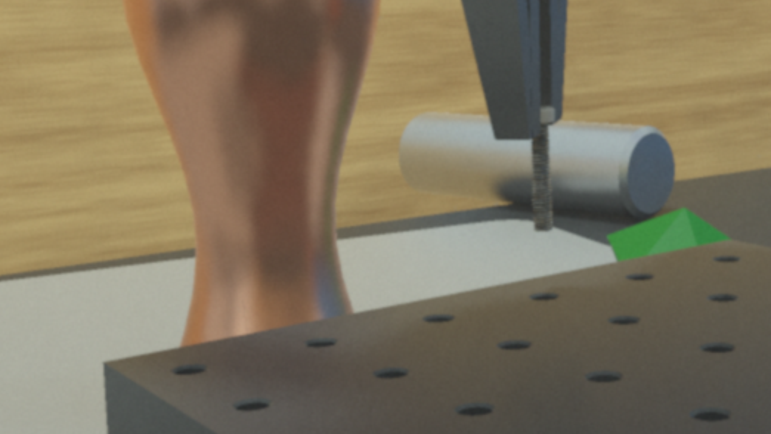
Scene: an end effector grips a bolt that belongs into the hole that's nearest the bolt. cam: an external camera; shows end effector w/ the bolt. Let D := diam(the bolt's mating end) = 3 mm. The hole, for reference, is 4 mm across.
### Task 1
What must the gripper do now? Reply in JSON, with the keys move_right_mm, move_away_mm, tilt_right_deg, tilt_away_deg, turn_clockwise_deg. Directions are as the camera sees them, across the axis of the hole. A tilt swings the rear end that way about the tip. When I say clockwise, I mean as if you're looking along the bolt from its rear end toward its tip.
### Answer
{"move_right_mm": -0.2, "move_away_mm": -0.3, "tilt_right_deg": 0, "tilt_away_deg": 0, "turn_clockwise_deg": 0}
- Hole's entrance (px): (544,296)
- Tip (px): (543,230)
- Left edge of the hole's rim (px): (531,296)
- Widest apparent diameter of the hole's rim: 26 px
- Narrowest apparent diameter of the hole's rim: 6 px
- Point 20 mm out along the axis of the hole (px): (539,165)
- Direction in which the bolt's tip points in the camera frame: [0.04, 1.00, 0.08]
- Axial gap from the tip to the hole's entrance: 10.1 mm
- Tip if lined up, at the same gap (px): (542,230)
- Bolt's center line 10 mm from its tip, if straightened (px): (541,164)
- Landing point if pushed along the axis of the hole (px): (545,296)
